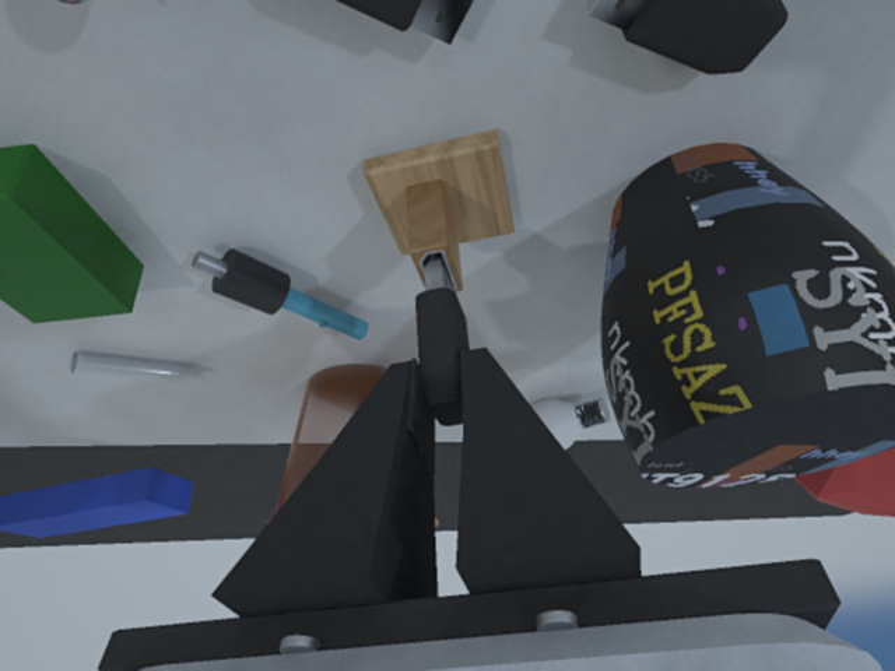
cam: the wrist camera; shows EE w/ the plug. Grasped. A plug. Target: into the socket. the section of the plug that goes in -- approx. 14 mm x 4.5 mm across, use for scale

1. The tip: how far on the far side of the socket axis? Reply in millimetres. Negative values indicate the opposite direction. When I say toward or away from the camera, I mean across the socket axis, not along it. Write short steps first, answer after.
Tip at (438, 277), socket at (437, 272)
Gap along the axis ≈ 0.2 mm
Pushed straight in, it lands at (438, 276)
Its miss has a component of 4.2 px farther from the camera
Scale that way ≈ 2.56 px/mm
Offset = 4.2 / 2.56 = 1.6 mm
Answer: 1.6

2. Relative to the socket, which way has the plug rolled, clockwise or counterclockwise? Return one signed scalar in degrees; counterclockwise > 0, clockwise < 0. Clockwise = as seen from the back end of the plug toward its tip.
1
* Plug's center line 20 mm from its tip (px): (445, 348)
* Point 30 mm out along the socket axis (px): (446, 385)
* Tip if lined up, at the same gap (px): (437, 273)
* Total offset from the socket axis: 1.7 mm
